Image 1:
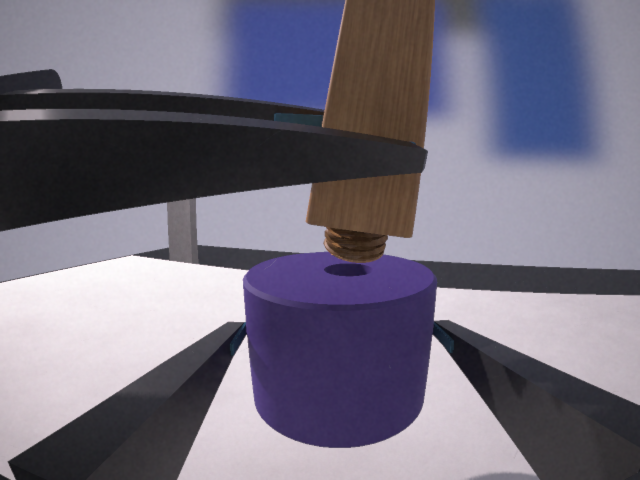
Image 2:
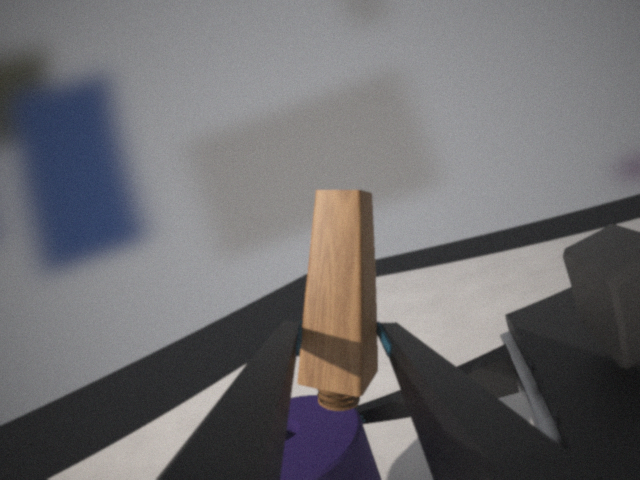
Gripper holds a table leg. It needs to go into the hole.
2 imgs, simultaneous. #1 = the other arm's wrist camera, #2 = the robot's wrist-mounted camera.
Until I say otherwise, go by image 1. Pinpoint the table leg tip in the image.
(354, 248)
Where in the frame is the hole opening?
(348, 269)
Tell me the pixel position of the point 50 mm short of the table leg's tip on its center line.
(384, 42)
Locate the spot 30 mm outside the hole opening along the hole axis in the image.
(349, 181)
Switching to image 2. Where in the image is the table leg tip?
(338, 401)
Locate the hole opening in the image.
(280, 431)
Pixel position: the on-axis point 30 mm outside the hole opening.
(255, 371)
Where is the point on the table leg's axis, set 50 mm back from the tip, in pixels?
(343, 268)
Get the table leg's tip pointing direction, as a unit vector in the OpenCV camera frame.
[-0.02, 1.00, 0.05]
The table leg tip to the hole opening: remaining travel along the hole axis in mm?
14 mm
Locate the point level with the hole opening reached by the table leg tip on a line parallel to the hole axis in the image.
(348, 429)
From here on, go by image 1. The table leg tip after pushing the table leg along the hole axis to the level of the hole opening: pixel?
(353, 299)
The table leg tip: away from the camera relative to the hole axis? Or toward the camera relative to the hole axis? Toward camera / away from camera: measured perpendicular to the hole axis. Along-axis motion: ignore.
toward
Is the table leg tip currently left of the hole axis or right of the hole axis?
right
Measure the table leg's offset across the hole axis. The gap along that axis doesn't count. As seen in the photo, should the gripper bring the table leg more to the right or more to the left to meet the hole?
It should bring it more to the left.
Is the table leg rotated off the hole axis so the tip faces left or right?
left
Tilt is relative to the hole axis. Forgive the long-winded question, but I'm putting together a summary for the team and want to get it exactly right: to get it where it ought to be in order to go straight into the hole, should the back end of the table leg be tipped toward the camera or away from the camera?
Away
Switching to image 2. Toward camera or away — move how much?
16 mm away from the camera.
